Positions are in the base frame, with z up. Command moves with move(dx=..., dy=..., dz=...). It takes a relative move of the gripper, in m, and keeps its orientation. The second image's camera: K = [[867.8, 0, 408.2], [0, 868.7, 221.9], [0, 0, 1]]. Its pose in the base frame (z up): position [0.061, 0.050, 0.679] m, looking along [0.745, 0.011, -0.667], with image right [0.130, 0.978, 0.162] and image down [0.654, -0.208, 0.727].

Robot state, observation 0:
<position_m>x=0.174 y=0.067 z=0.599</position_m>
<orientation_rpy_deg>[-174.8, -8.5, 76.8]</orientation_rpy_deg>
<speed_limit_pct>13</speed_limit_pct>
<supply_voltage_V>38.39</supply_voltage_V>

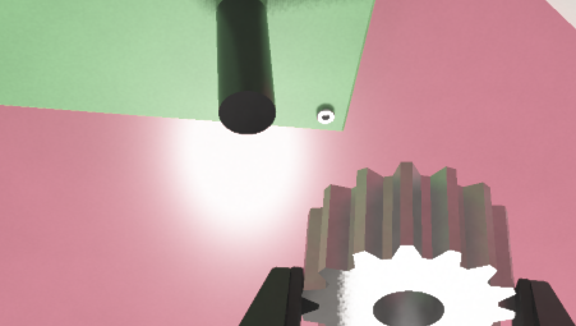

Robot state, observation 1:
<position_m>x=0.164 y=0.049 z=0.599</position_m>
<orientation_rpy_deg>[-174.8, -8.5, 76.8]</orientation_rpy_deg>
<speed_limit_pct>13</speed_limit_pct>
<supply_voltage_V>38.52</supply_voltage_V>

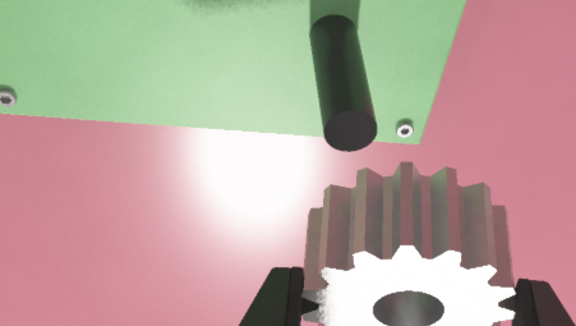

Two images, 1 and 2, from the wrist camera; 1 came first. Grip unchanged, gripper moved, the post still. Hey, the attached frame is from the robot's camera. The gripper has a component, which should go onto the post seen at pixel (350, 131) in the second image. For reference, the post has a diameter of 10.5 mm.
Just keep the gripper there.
move(dx=0.000, dy=0.000, dz=0.000)
